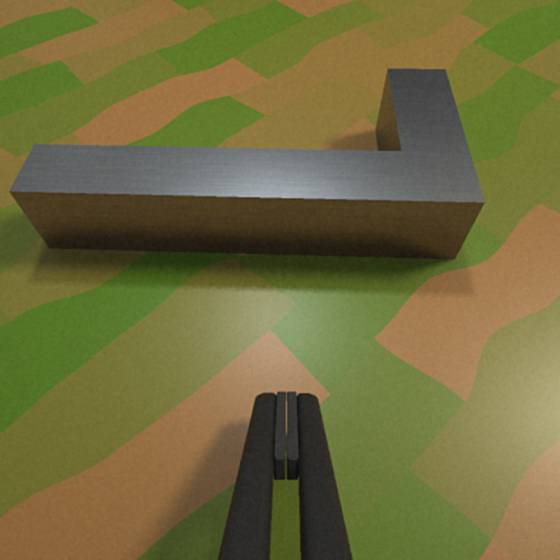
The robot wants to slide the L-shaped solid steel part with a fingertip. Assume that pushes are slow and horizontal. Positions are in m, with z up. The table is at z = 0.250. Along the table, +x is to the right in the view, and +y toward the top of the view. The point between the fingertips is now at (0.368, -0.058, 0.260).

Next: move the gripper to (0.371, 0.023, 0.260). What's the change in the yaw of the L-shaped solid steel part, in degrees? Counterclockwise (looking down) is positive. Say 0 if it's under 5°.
0
